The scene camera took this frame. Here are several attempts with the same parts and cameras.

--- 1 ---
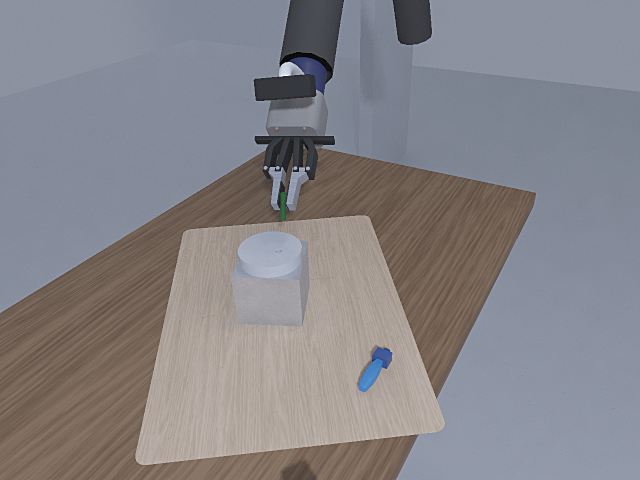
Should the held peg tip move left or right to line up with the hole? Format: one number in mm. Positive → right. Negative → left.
-8.4
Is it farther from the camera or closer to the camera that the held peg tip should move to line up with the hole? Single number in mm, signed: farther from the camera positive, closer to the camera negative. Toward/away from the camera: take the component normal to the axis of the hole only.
-26.0
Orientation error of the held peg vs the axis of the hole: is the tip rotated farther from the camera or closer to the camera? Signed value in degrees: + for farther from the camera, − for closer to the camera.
1.5

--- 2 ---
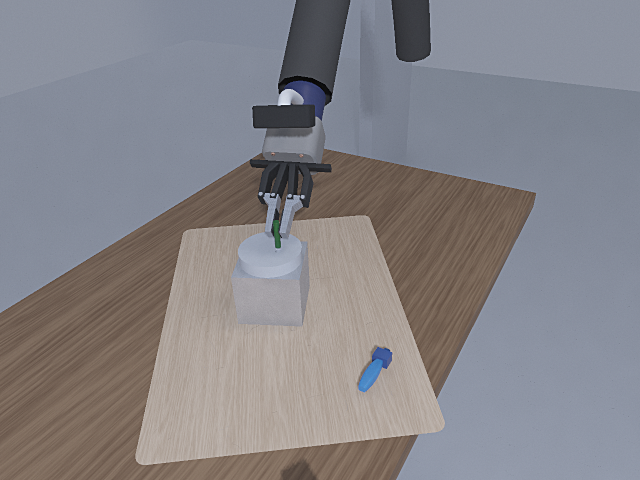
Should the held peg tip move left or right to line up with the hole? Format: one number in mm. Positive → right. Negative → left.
0.0
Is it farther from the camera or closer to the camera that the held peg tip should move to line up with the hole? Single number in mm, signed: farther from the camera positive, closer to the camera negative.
-0.2
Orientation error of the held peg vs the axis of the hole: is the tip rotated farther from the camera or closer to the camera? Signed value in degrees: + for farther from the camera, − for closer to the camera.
0.0

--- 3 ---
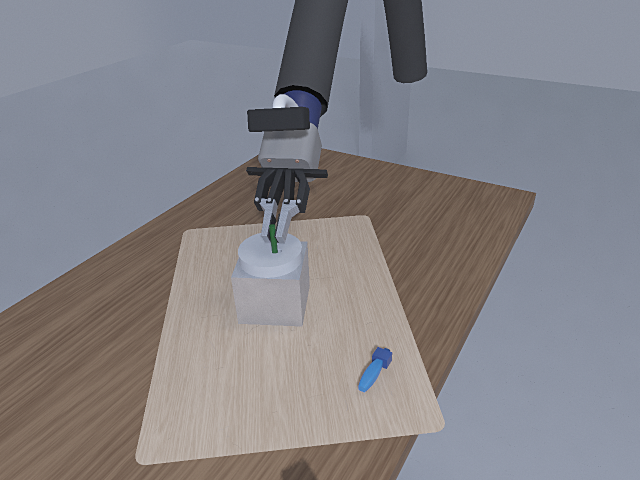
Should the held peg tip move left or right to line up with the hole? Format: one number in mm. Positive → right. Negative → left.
4.3
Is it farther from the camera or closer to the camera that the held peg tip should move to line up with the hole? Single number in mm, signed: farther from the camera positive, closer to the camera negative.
6.4
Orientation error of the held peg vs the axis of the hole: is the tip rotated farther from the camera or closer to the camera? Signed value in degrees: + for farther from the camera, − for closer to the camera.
-4.4

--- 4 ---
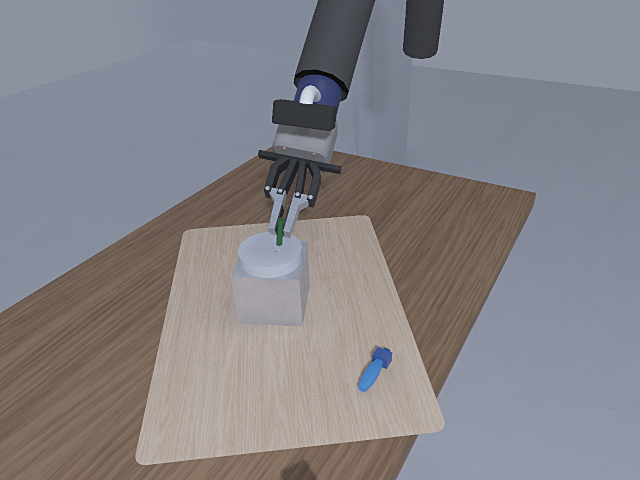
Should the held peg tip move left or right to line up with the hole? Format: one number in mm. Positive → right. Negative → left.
-1.4
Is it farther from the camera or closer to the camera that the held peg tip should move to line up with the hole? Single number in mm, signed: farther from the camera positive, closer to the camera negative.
7.3
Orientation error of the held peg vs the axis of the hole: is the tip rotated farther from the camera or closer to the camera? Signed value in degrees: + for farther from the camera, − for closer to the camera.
4.2

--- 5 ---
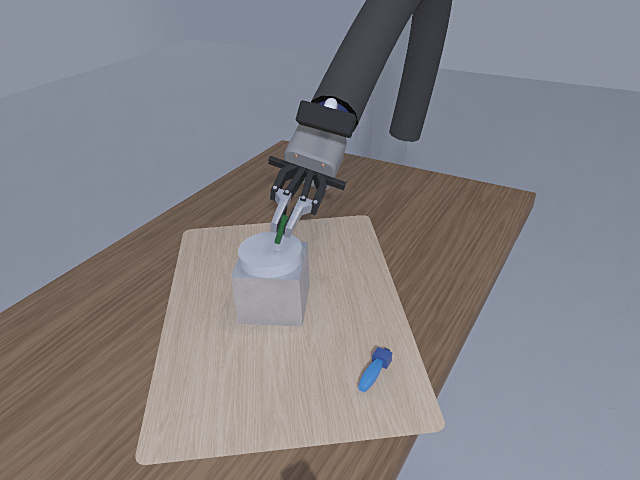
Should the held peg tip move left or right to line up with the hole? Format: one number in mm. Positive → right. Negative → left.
0.7
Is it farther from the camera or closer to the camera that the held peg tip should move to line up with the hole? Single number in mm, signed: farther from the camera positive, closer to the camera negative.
1.6
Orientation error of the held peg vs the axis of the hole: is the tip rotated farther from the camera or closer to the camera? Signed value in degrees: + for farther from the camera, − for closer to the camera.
-7.5

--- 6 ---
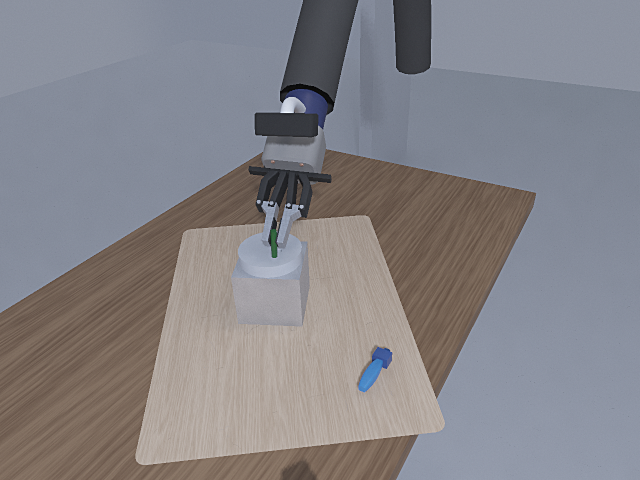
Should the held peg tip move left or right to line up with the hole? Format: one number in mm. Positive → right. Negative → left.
5.2
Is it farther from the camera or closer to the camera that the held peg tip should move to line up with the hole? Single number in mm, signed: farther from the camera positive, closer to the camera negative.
14.5
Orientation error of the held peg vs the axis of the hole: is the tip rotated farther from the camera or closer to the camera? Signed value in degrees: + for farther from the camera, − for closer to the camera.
-0.4

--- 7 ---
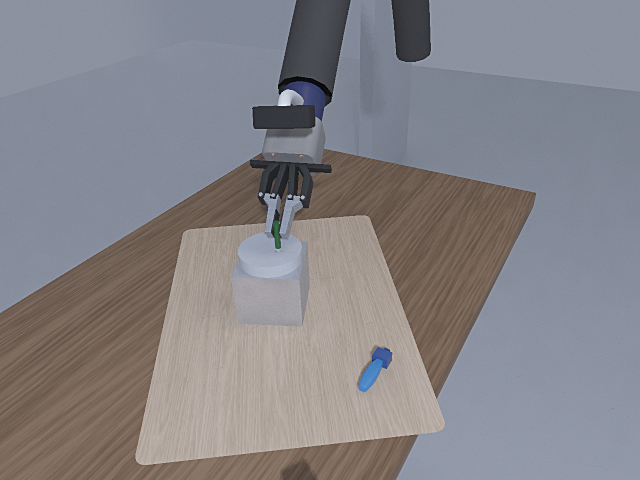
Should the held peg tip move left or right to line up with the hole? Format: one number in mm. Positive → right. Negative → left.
0.0
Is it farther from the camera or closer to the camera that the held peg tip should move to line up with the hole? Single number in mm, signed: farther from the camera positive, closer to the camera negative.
0.0
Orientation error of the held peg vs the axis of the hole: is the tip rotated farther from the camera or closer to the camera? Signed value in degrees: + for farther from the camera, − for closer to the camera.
0.0
